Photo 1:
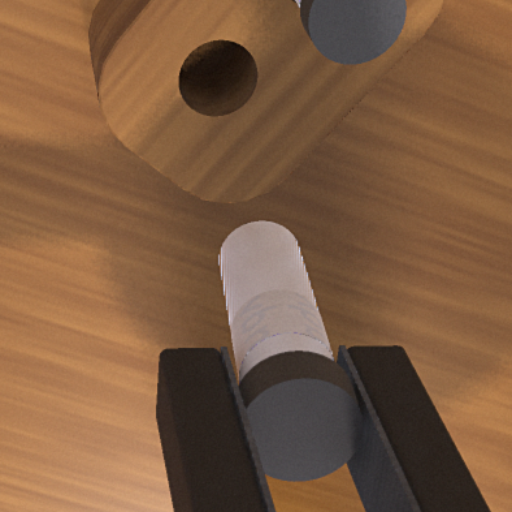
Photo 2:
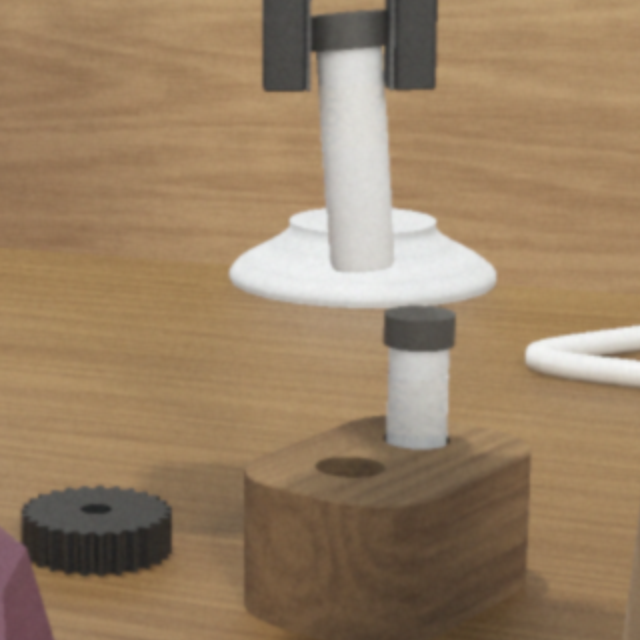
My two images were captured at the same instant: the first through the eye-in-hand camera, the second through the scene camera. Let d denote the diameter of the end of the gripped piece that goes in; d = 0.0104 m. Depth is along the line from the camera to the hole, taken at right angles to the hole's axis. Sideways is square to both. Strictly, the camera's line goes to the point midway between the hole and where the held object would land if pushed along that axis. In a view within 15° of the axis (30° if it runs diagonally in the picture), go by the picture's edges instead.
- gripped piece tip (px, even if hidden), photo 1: (258, 254)
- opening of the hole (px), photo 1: (218, 78)
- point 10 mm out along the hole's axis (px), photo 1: (228, 103)
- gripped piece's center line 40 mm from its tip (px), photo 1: (299, 424)
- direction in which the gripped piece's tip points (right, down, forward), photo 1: [0.04, -0.51, 0.86]
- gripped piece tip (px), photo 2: (362, 267)
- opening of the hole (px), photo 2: (349, 466)
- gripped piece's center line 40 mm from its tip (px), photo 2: (347, 21)
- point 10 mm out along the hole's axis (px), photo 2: (350, 411)
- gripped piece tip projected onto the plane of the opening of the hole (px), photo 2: (358, 484)
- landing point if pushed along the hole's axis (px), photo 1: (216, 140)
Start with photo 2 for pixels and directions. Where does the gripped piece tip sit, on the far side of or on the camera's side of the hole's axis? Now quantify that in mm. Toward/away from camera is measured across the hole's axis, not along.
camera's side, 10 mm
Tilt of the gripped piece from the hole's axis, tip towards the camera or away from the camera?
towards
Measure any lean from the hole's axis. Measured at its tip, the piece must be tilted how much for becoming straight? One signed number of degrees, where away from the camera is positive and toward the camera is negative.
+2.4°
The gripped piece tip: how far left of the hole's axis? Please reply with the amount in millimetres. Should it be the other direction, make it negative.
-1
